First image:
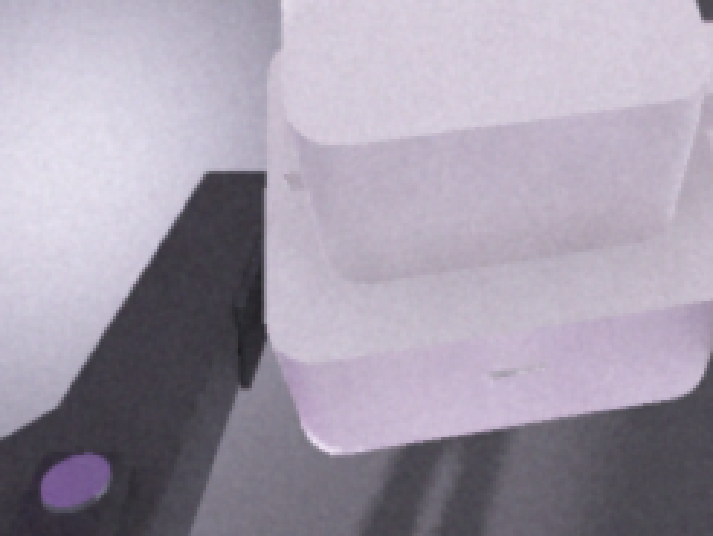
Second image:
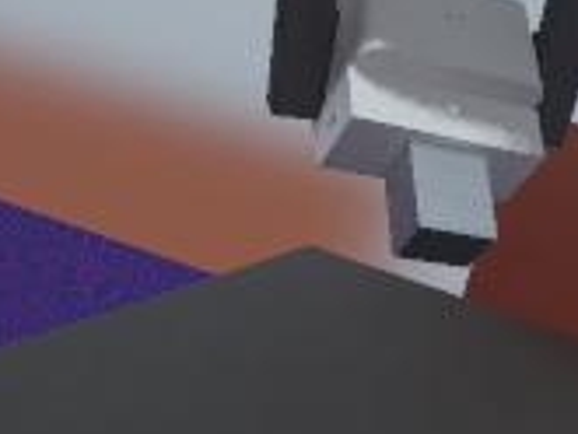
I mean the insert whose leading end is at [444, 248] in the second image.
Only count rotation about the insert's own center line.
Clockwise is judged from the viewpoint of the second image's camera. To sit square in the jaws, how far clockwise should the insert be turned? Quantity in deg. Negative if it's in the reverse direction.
-9
